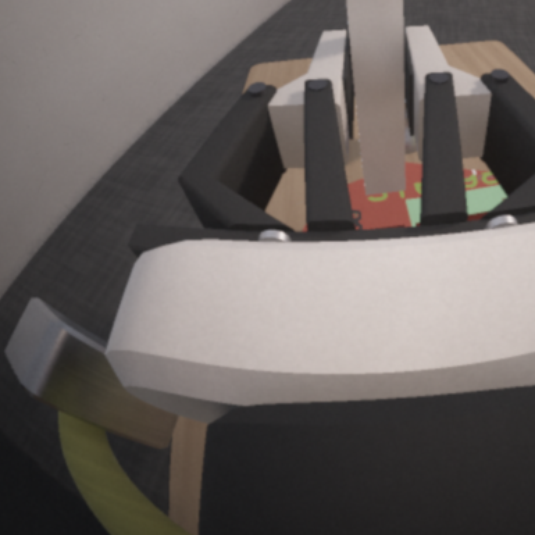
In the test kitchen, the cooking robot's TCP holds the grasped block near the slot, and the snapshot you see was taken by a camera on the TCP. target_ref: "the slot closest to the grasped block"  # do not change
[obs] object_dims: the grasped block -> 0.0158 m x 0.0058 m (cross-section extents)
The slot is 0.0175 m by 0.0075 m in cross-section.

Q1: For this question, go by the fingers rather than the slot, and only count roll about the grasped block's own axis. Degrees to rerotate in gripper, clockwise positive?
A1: +5°
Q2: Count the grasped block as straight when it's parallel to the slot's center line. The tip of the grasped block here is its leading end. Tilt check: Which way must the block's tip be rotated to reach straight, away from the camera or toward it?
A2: The tip must be rotated 5° toward the camera.
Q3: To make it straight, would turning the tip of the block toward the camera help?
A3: Yes
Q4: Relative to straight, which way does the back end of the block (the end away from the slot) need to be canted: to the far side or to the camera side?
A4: Far side
